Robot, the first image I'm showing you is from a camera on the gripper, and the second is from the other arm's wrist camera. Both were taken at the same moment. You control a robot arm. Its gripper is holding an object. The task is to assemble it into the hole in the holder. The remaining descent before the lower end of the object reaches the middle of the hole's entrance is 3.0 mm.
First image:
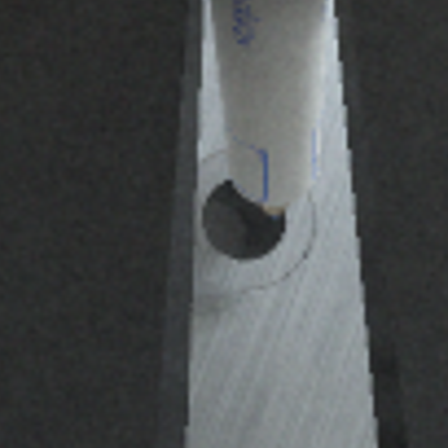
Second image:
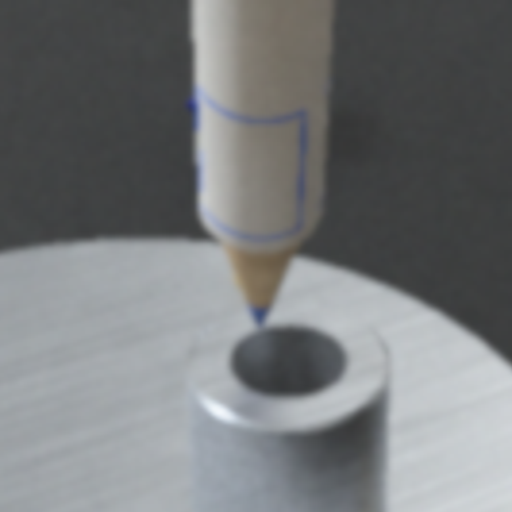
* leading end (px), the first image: (274, 214)
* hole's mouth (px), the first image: (244, 218)
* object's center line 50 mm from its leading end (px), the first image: (270, 38)
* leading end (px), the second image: (259, 322)
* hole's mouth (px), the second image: (288, 360)
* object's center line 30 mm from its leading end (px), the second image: (262, 110)
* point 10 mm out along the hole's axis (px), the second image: (288, 273)
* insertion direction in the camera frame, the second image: [-0.01, 0.89, 0.46]
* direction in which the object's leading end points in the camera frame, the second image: [-0.04, 0.70, 0.72]
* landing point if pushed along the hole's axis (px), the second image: (260, 347)
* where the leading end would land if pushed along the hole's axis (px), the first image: (269, 217)
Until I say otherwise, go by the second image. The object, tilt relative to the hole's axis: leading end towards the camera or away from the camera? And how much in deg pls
away, 19°
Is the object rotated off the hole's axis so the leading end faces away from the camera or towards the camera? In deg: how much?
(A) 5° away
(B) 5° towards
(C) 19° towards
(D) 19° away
D
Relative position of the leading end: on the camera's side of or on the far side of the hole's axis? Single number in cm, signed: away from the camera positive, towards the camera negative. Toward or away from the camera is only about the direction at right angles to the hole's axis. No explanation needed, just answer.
0.21
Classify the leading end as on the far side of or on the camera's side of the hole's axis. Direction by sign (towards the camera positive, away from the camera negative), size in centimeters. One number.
-0.21
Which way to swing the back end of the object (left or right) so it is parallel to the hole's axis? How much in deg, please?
left, 1°
